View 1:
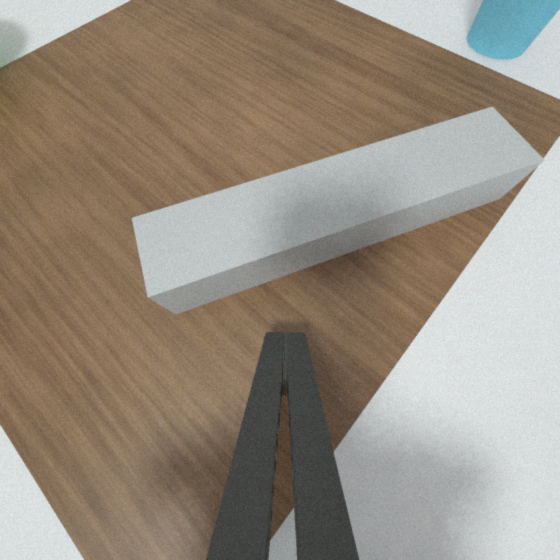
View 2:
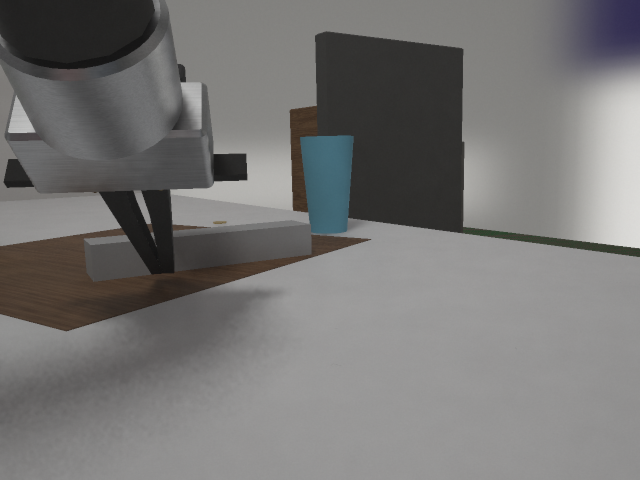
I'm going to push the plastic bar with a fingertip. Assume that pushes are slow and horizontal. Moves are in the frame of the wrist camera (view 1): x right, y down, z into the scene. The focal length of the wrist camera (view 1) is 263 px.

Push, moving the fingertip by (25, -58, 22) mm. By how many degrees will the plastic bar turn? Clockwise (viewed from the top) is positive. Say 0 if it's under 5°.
11
